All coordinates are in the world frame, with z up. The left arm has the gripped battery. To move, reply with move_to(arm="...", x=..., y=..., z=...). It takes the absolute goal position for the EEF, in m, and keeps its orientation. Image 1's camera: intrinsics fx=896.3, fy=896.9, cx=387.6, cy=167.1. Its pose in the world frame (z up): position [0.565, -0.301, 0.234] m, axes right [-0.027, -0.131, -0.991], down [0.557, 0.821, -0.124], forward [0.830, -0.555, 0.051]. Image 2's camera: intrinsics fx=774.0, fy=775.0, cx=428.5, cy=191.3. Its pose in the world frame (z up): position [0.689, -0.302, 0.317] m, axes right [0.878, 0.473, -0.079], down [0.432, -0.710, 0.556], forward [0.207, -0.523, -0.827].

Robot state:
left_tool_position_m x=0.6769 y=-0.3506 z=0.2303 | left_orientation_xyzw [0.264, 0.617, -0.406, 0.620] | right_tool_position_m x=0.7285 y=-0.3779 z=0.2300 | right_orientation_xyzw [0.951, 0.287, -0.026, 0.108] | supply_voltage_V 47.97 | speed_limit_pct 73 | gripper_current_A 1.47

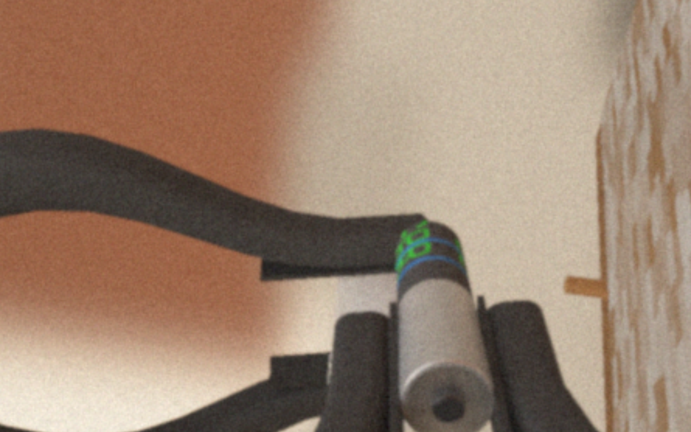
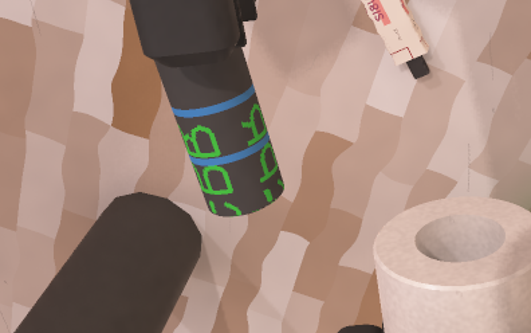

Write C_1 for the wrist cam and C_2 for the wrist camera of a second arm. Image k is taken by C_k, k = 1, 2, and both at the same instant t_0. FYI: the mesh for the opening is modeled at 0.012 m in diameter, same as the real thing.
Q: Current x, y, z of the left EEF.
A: x=0.6769 y=-0.3506 z=0.2303
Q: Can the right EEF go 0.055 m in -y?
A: move_to(arm="right", x=0.7285, y=-0.4329, z=0.2300)
